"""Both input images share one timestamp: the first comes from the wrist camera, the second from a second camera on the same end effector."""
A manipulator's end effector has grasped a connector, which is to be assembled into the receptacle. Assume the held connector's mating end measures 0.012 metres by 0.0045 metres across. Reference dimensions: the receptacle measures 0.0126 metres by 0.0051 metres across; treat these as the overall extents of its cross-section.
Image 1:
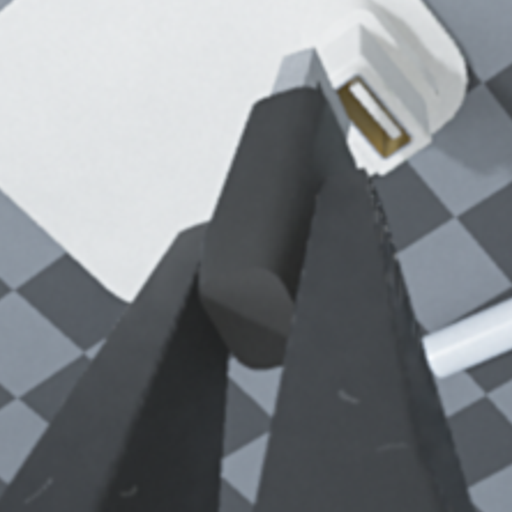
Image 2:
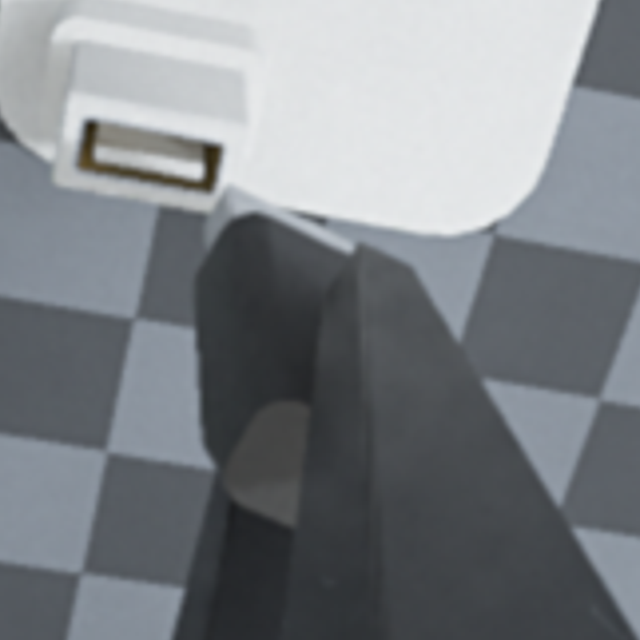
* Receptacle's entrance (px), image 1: (371, 117)
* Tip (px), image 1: (317, 91)
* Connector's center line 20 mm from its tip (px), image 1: (294, 178)
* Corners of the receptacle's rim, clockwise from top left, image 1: (328, 95), (357, 73), (413, 140), (384, 160)
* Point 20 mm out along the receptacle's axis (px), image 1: (373, 188)
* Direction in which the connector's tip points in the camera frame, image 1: [0.11, -0.55, 0.83]
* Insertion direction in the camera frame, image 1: [0.01, -0.48, 0.88]
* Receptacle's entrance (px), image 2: (150, 157)
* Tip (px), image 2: (278, 234)
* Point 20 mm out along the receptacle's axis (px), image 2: (145, 263)
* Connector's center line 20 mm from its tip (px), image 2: (294, 327)
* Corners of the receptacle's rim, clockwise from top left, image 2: (84, 117), (226, 144), (214, 195), (75, 169)
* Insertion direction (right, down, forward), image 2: [-0.04, -0.54, 0.84]
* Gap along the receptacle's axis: 10.8 mm
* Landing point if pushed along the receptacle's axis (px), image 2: (273, 178)
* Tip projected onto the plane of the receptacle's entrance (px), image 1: (320, 58)
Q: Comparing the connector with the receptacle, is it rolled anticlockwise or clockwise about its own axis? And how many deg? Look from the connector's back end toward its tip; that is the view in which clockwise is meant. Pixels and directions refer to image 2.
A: 16° clockwise
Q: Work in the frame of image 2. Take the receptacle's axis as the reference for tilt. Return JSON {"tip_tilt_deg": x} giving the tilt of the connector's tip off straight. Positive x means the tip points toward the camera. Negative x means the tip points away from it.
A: {"tip_tilt_deg": -7}
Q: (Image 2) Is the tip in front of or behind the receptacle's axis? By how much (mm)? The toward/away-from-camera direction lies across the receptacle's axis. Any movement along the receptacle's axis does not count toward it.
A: 2.3 mm behind
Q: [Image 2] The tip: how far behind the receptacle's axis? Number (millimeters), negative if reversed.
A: 2.3
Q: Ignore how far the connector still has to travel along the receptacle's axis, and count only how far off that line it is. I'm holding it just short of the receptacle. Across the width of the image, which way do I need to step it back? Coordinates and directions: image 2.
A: To the left.
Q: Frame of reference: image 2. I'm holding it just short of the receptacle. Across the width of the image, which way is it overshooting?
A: To the right.
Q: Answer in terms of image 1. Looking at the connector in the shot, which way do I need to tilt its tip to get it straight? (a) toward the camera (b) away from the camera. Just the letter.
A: b
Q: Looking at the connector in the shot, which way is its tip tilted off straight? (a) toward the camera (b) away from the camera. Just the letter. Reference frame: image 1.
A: a
